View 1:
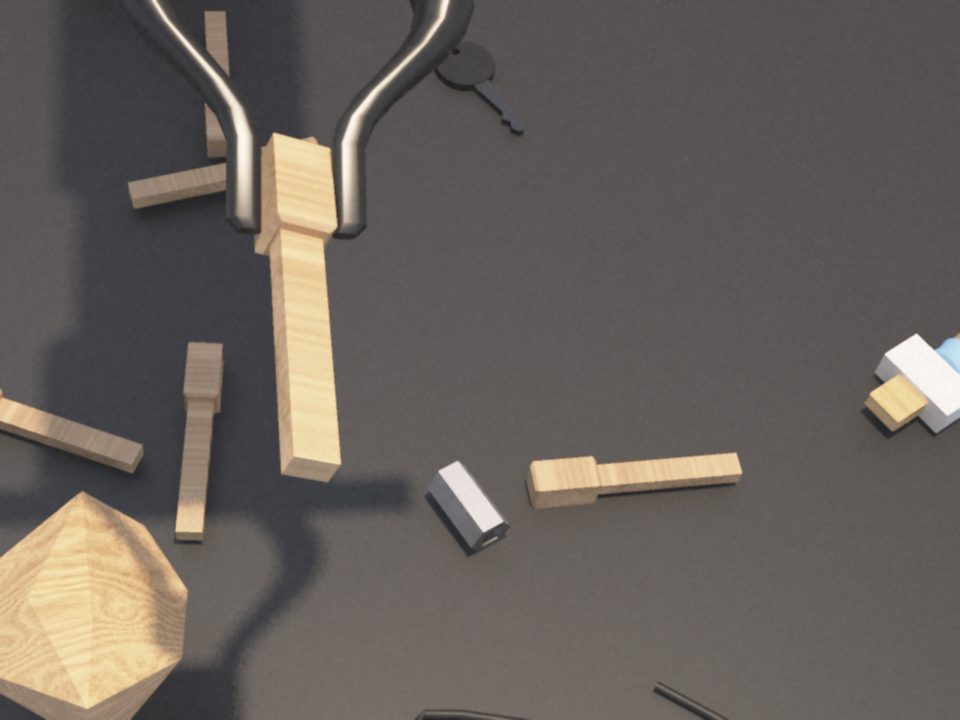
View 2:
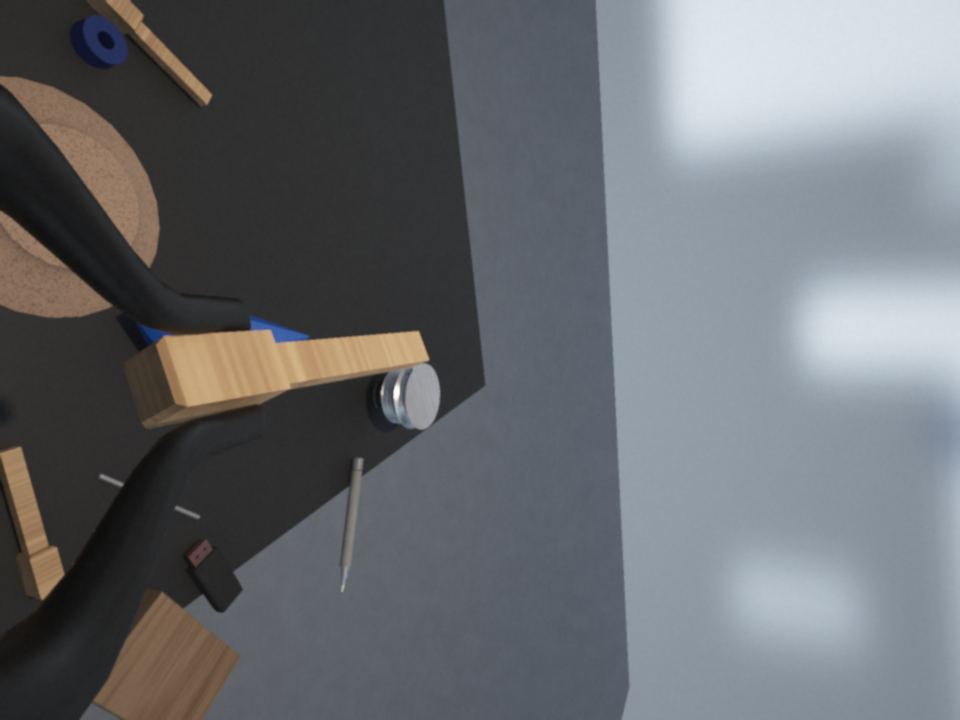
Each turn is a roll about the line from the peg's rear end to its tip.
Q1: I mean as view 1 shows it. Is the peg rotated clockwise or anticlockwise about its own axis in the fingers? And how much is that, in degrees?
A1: Clockwise, 15 deg

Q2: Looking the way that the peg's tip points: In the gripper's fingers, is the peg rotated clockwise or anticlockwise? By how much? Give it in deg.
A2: Anticlockwise, 15 deg

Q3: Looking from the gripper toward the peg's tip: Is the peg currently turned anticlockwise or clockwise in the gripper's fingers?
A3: Anticlockwise

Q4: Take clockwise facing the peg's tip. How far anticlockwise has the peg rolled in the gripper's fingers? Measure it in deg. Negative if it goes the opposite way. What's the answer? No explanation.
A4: -15

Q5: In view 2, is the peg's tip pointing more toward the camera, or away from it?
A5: Away
